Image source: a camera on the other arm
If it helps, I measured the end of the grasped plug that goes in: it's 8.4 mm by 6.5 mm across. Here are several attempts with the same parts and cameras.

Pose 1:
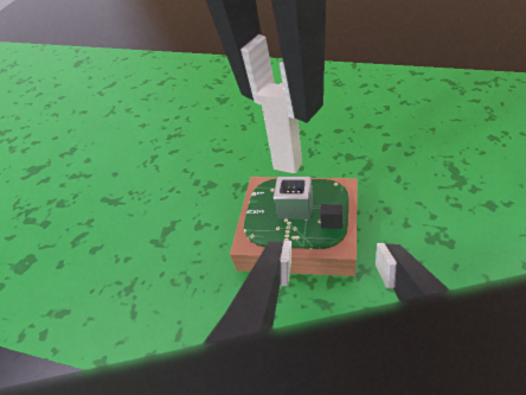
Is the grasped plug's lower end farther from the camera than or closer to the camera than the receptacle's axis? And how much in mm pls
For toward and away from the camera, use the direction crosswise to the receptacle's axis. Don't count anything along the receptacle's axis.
closer, 1.5 mm

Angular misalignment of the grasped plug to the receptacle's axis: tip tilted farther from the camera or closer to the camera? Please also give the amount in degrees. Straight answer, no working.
closer, 3°

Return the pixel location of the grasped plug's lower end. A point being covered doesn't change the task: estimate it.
(288, 165)

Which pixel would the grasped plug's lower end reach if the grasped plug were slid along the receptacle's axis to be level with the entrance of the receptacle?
(291, 189)

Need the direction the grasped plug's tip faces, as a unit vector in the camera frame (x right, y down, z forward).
[0.07, 0.67, 0.74]

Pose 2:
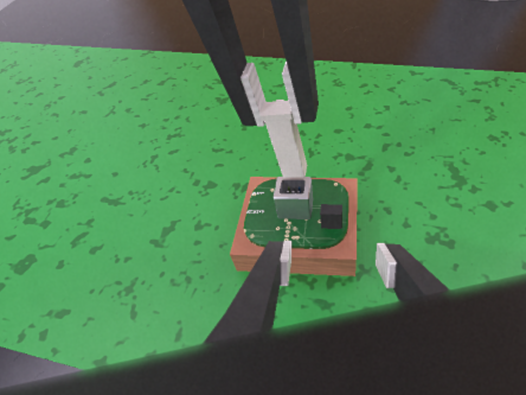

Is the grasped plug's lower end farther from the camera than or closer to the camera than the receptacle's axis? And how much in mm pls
farther, 4.3 mm

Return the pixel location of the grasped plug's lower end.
(295, 171)

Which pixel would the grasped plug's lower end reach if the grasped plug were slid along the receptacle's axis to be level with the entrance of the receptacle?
(296, 177)

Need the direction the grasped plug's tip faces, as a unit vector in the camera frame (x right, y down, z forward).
[0.18, 0.62, 0.76]

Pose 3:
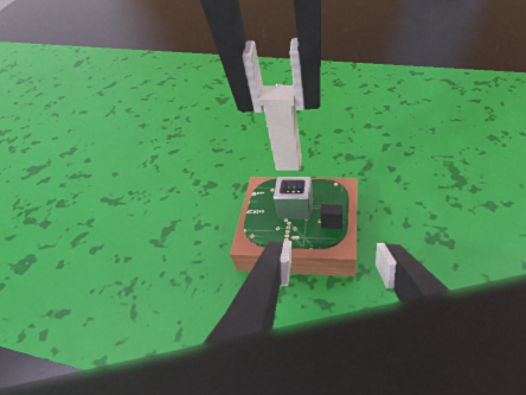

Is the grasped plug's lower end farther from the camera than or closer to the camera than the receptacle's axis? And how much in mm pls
farther, 0.1 mm

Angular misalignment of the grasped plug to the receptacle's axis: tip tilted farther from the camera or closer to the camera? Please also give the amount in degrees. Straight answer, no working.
0°

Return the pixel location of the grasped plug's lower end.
(289, 164)

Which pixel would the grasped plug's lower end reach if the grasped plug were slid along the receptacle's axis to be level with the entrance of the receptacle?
(292, 186)

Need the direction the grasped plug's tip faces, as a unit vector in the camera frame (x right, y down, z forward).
[0.07, 0.63, 0.77]

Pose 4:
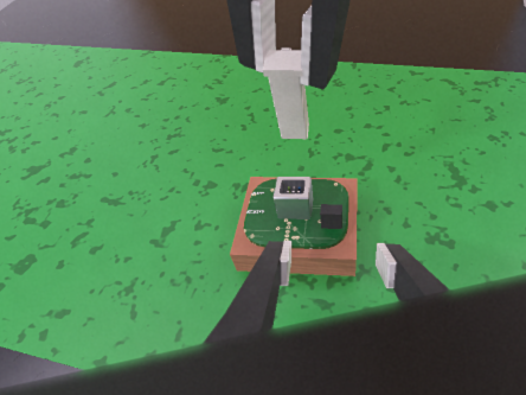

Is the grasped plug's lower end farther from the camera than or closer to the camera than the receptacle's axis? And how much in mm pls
farther, 0.9 mm

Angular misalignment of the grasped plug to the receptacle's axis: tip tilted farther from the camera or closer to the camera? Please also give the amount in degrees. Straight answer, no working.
farther, 13°

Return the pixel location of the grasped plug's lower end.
(295, 131)

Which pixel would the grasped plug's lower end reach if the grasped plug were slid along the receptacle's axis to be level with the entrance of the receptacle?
(301, 183)

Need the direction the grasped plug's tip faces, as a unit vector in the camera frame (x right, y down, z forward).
[0.07, 0.44, 0.90]

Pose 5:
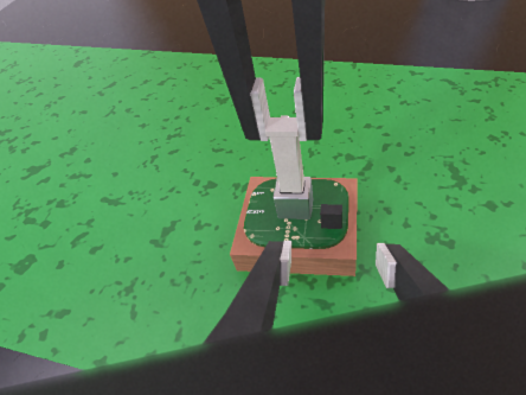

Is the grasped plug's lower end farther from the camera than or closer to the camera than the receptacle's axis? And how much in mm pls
0.0 mm

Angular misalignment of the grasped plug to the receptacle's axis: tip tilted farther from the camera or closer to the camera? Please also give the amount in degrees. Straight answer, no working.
0°

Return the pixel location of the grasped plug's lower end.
(292, 186)

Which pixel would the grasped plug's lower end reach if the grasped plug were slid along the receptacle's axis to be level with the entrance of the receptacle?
(292, 186)

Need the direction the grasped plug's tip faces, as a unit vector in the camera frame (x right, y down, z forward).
[0.07, 0.63, 0.77]

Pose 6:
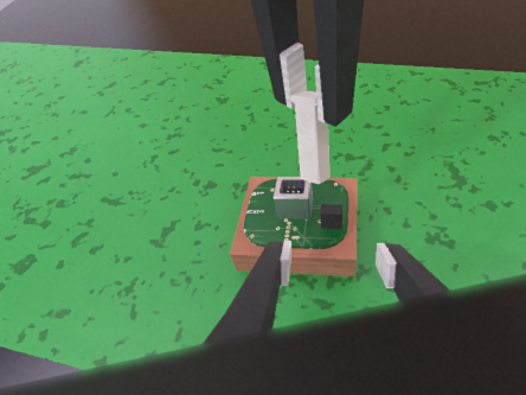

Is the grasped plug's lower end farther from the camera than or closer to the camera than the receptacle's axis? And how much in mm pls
closer, 5.8 mm

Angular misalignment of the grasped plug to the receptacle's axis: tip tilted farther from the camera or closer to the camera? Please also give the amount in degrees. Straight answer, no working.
closer, 20°

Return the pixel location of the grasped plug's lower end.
(315, 178)

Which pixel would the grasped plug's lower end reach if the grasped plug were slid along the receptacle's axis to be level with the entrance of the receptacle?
(316, 195)

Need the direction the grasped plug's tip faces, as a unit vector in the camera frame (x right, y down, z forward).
[0.06, 0.86, 0.50]

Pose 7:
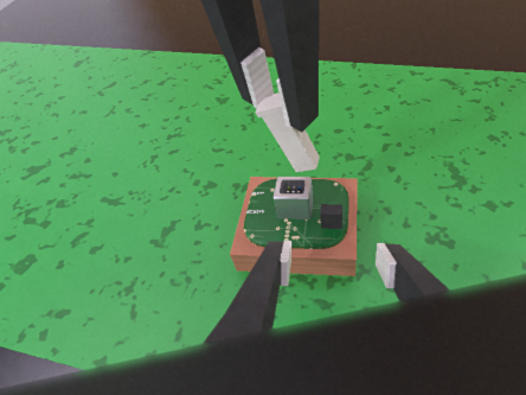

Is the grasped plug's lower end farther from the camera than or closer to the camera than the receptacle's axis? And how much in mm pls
farther, 3.8 mm

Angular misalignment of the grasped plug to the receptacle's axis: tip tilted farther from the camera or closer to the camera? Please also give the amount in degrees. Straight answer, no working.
closer, 4°

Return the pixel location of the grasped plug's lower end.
(307, 164)

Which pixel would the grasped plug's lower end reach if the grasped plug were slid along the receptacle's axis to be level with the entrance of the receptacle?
(309, 177)

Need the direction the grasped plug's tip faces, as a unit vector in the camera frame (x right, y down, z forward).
[0.40, 0.60, 0.69]

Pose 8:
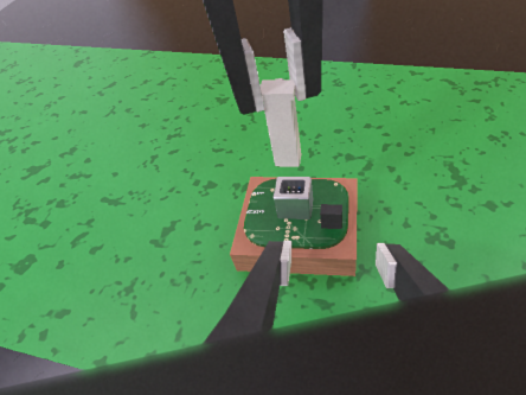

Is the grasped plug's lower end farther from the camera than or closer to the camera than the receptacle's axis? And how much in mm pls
0.0 mm

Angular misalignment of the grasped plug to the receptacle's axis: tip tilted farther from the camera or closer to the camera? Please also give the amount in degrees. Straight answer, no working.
0°

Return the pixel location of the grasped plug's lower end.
(288, 160)

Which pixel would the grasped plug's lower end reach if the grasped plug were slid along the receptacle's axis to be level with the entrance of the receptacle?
(292, 186)

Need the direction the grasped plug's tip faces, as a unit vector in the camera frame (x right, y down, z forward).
[0.07, 0.63, 0.77]
